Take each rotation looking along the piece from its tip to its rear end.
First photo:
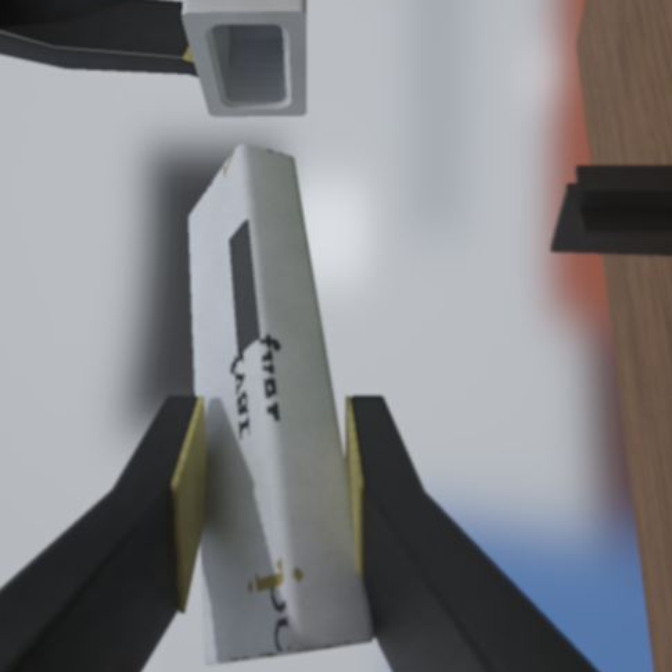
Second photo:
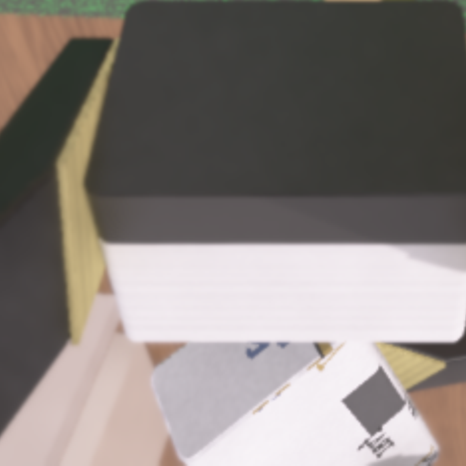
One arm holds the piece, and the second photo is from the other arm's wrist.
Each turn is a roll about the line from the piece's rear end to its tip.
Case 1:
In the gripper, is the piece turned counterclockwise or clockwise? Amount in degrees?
Counterclockwise, 30°
